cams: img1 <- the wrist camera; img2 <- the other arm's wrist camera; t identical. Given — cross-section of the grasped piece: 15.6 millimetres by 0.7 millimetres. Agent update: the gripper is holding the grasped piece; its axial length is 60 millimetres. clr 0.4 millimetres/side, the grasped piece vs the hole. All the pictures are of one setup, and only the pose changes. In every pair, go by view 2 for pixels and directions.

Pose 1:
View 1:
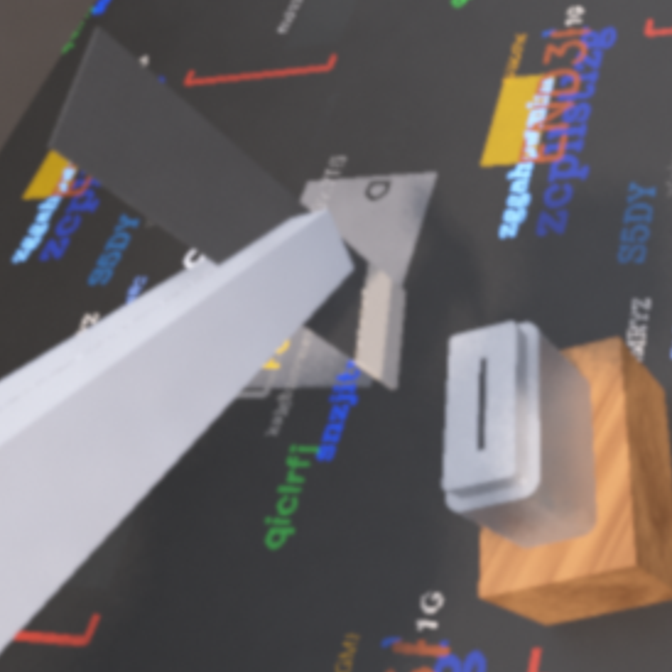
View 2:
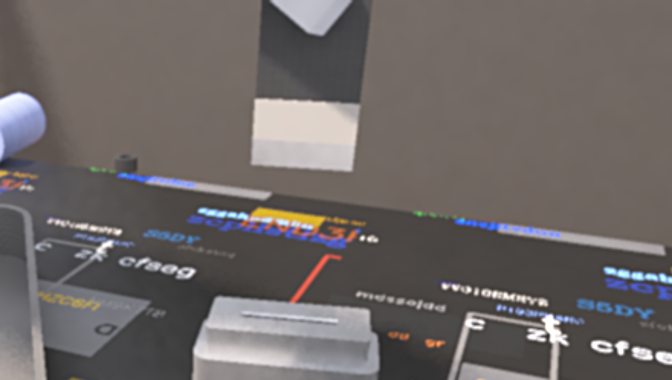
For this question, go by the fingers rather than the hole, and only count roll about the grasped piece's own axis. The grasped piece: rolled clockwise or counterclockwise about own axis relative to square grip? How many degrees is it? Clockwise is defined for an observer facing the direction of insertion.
0°
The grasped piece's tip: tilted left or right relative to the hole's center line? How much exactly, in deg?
1° left
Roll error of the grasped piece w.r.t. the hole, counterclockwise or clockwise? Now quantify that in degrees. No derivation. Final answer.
0°
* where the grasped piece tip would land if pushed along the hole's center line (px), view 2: (288, 318)

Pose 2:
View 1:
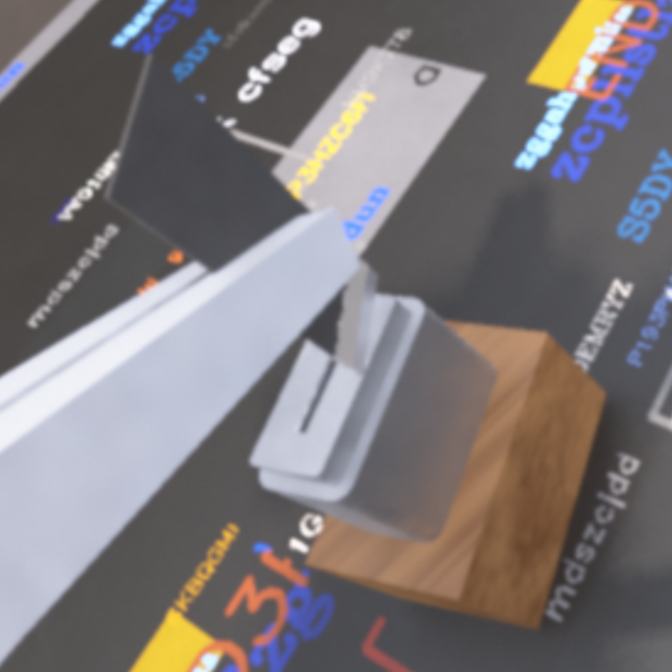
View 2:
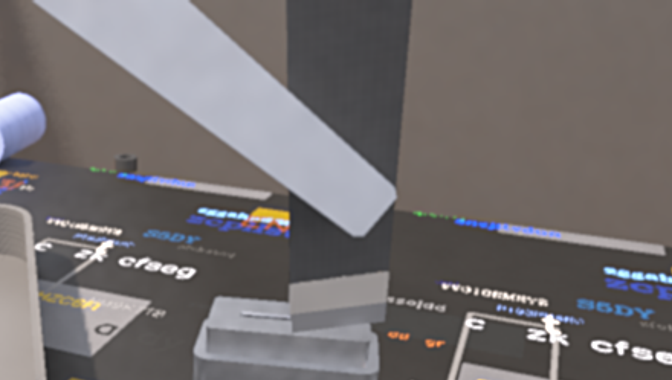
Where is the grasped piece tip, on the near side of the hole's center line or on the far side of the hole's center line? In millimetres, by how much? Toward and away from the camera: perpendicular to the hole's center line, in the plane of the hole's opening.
4.9 mm to the near side
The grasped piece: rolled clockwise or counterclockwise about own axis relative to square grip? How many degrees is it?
7° clockwise
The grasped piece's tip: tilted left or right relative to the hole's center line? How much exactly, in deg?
4° right
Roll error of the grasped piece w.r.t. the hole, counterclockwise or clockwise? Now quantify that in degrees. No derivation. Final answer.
14° counterclockwise
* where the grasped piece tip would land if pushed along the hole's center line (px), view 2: (336, 335)

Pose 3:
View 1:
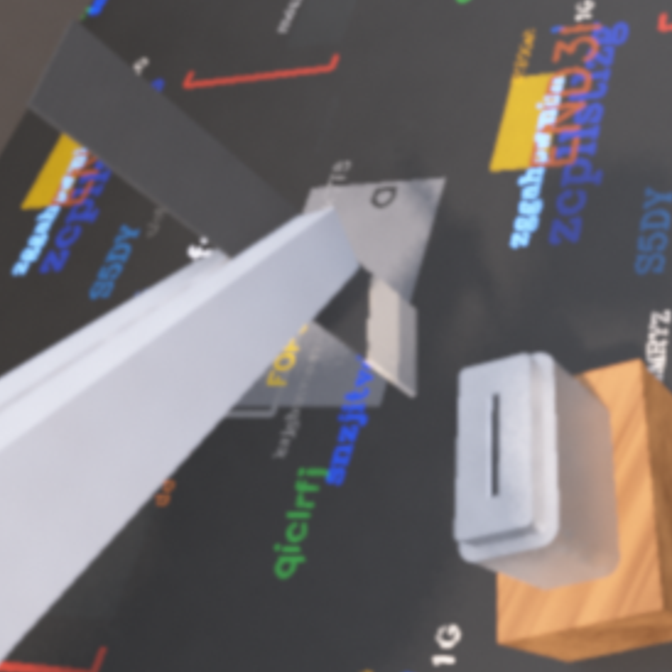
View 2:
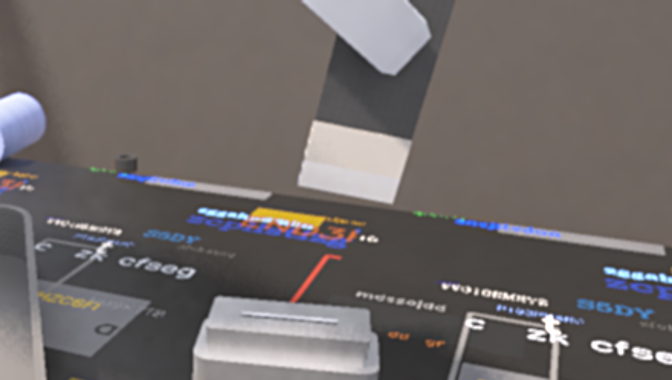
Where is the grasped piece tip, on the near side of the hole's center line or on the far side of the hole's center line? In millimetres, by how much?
1.4 mm to the far side
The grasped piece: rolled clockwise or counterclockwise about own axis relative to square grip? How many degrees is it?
10° counterclockwise
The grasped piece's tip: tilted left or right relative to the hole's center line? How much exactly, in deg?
10° left
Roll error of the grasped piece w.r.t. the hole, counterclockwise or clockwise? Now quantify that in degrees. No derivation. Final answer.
11° counterclockwise
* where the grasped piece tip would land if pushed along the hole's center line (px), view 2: (331, 318)

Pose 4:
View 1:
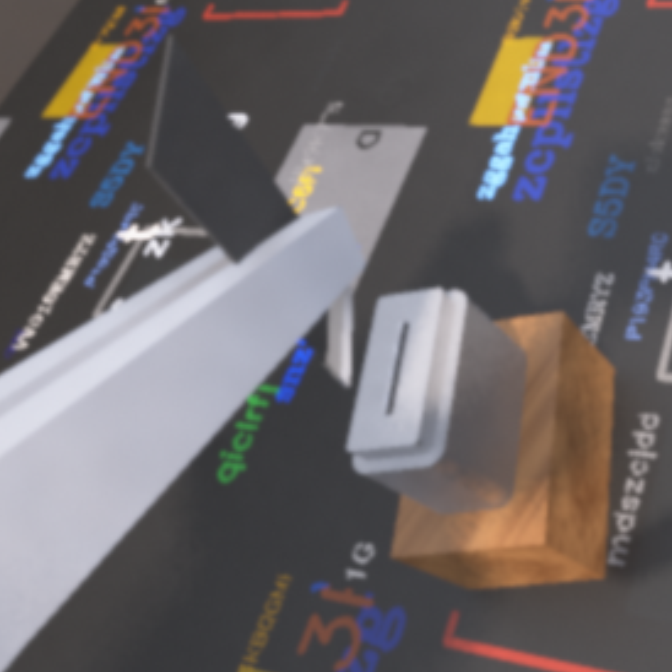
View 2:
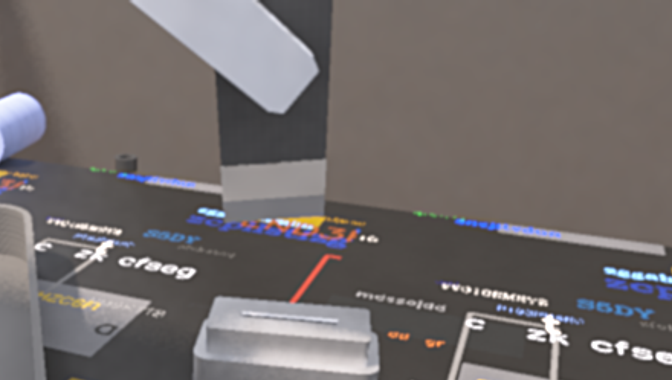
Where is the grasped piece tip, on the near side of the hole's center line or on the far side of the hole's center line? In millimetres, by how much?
3.9 mm to the near side
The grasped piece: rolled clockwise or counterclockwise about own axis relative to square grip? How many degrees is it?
2° counterclockwise
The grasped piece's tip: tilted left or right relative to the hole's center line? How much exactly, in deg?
3° right
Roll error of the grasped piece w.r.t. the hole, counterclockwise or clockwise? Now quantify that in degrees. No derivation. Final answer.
9° counterclockwise
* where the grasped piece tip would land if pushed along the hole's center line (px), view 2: (266, 326)
